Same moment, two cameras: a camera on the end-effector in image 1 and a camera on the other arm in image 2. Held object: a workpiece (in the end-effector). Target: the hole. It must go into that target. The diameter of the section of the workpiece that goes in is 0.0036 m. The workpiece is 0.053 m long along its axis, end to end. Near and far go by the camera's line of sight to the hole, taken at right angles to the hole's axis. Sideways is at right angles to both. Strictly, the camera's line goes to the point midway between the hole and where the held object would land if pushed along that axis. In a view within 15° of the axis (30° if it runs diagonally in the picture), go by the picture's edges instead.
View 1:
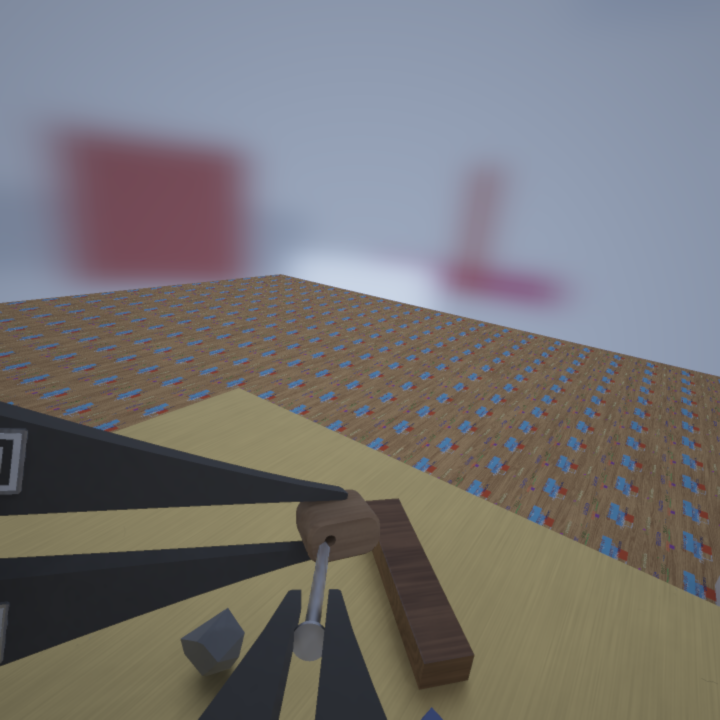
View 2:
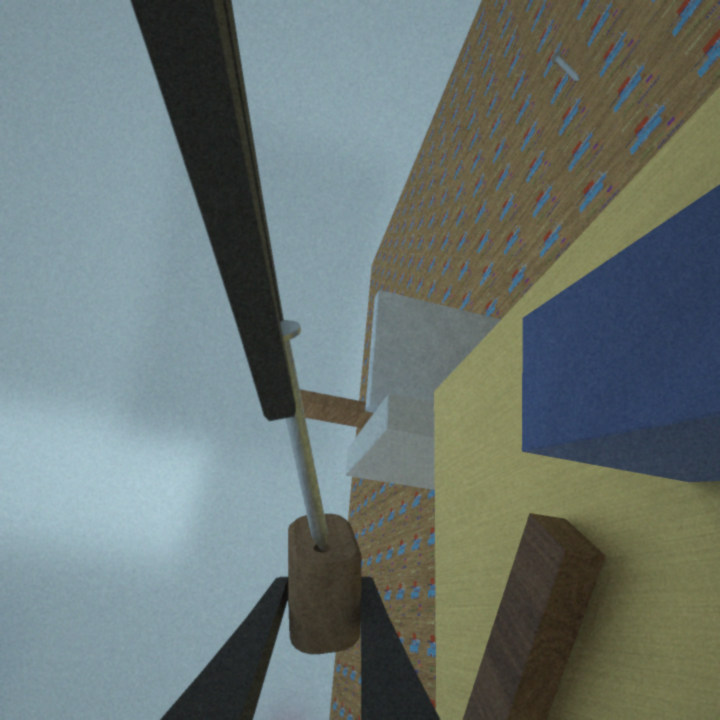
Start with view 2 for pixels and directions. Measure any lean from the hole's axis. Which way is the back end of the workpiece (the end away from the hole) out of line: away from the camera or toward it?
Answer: Toward it
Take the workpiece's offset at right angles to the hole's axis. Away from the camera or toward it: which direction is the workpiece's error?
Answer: Toward the camera.
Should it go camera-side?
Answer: No.
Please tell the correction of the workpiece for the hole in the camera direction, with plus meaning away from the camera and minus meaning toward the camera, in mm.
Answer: +1.9 mm
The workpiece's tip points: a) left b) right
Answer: b
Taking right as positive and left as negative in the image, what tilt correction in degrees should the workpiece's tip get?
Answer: -9°
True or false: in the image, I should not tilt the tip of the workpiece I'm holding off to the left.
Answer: False
